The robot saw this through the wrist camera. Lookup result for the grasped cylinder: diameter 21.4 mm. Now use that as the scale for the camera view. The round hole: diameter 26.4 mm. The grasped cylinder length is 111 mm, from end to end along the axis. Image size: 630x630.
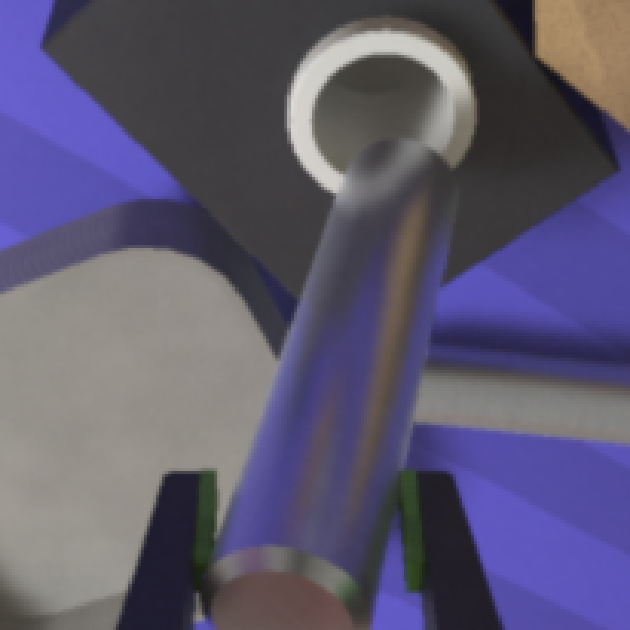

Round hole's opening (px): (382,121)
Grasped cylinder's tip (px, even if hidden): (401,188)
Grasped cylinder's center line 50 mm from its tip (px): (359,339)
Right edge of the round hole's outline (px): (453,112)
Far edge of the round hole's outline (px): (388,184)
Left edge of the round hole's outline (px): (311,130)
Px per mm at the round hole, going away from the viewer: 5.0
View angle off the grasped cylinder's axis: 28.0°
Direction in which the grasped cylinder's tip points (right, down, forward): [0.19, -0.66, 0.73]
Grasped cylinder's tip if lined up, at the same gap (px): (384,149)
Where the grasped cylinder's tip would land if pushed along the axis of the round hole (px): (398,159)
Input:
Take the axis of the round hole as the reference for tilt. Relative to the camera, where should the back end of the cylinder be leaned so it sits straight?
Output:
Away from the camera
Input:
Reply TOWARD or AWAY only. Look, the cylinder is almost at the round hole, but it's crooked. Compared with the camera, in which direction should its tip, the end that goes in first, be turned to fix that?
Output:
TOWARD
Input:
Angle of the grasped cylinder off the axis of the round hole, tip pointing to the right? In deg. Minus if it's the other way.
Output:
10.0
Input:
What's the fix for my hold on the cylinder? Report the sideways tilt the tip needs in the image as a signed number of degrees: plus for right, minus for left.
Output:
-10.0°
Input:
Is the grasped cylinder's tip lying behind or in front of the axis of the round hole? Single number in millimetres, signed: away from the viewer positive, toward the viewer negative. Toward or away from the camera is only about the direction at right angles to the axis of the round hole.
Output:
8
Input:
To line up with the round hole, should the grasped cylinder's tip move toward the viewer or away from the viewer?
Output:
Toward
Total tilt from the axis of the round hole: 11.2°
